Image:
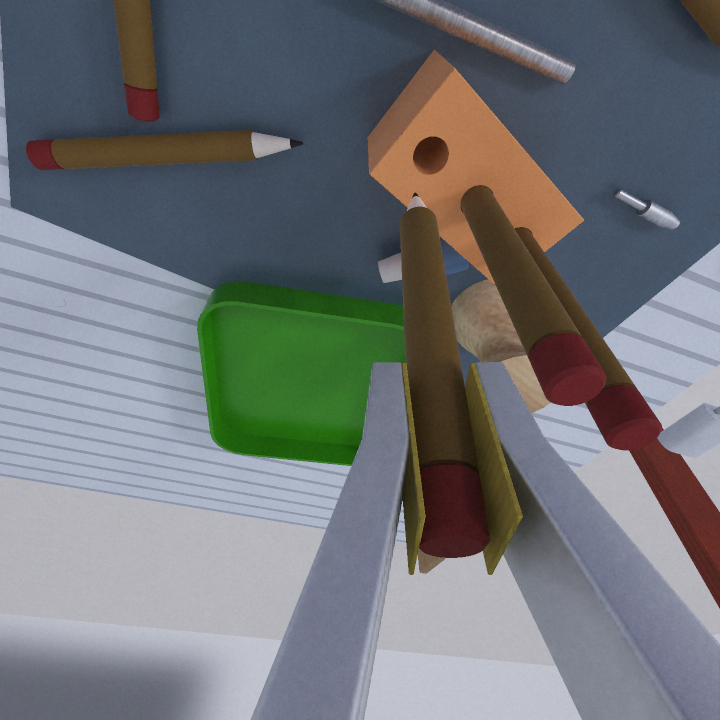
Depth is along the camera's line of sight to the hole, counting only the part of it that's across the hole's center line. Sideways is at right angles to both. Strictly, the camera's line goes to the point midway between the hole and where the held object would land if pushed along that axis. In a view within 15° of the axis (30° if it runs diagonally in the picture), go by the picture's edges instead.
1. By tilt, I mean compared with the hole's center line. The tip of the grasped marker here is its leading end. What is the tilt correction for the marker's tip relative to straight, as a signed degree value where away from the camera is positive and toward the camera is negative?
+3°

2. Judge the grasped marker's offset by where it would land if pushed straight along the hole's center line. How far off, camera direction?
8 mm too far from the camera.

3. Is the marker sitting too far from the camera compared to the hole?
Yes

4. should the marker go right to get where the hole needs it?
yes

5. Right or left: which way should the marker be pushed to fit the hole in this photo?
It should be pushed to the right.

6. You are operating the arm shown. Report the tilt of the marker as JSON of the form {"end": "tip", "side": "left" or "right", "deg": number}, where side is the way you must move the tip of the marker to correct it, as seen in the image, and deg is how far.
{"end": "tip", "side": "left", "deg": 4}

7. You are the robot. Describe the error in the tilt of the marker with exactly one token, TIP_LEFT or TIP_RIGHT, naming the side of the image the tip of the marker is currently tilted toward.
TIP_RIGHT

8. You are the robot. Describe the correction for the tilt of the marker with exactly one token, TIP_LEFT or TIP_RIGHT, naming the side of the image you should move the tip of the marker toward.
TIP_LEFT
